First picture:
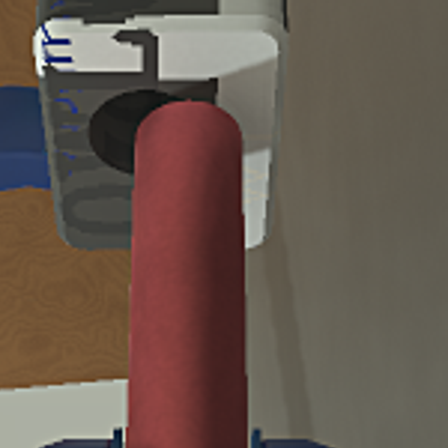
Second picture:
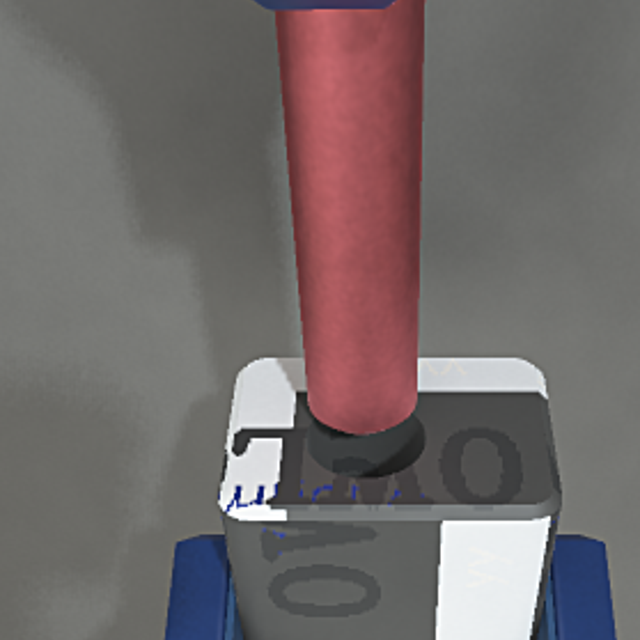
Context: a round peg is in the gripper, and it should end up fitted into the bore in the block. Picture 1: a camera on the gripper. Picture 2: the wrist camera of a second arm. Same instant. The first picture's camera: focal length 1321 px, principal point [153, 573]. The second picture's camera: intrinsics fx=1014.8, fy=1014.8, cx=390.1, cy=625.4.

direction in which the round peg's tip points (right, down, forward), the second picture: [0.00, 0.63, 0.78]
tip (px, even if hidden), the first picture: [188, 132]
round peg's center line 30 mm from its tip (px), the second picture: [353, 122]
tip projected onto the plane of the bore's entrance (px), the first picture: [188, 131]
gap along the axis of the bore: 0.2 mm
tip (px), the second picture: [362, 407]
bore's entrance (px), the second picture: [366, 437]
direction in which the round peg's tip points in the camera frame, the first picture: [0.02, -0.89, 0.45]
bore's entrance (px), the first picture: [145, 134]
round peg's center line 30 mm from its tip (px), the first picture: [187, 359]

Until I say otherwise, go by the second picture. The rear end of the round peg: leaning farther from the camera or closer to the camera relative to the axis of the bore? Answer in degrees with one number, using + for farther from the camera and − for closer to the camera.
0
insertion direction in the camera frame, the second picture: [0.00, 0.63, 0.77]

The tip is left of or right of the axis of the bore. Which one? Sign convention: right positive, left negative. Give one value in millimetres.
-0.3

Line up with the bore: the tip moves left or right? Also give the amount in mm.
right, 0.3 mm

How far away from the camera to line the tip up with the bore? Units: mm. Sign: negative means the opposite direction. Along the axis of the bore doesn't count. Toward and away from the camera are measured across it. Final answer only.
-4.7

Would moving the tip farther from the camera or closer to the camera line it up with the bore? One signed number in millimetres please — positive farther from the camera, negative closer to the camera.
-4.7

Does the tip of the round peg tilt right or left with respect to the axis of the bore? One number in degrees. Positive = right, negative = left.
0
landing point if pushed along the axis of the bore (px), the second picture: [362, 408]
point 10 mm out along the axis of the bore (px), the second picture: [364, 356]

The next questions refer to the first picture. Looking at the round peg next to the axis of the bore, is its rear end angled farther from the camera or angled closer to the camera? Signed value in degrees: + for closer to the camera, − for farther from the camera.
0

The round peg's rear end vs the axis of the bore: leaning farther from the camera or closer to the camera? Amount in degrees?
0 degrees
